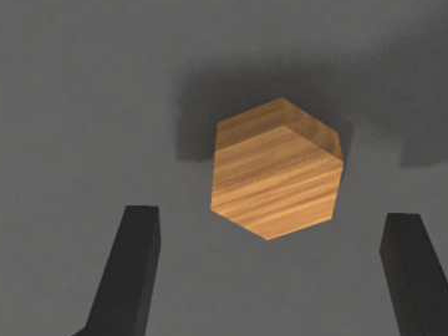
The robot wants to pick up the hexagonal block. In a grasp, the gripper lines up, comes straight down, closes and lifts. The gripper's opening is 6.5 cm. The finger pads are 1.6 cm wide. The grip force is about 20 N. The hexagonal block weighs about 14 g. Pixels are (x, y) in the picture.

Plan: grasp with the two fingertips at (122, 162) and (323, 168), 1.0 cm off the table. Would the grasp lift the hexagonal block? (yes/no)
no
